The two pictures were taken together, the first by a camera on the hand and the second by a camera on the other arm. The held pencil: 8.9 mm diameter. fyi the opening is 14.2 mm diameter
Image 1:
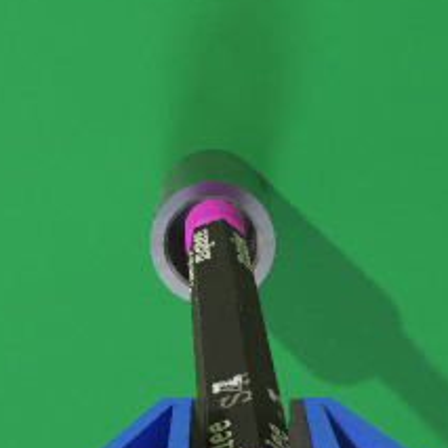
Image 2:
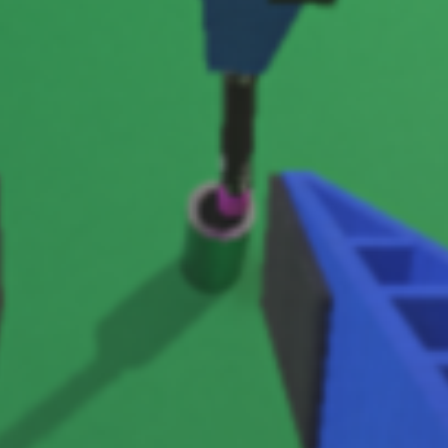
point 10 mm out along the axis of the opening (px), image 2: (224, 190)
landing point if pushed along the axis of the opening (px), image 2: (233, 210)
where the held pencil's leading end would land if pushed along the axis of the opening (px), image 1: (213, 222)
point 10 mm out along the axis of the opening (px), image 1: (212, 260)
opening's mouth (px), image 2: (221, 209)
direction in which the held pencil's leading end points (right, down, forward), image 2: [0.09, 0.46, 0.88]
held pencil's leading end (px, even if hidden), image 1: (213, 226)
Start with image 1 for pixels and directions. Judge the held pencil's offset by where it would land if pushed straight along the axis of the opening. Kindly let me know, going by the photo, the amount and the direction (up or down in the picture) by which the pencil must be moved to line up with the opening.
Down, 4 mm
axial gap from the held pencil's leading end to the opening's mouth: 3 mm
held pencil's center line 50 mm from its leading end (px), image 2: (238, 103)
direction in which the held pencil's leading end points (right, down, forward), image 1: [-0.04, -0.49, 0.87]
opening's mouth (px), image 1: (212, 245)
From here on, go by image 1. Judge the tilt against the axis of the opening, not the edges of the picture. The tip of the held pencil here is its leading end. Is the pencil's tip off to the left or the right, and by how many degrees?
The left, 2°
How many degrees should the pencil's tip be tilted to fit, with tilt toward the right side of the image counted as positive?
2°
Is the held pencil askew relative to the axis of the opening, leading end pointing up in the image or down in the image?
up
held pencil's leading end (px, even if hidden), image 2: (235, 204)
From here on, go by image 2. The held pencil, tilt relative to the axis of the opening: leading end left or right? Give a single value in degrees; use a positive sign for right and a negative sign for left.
5
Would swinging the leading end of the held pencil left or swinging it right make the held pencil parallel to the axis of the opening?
left
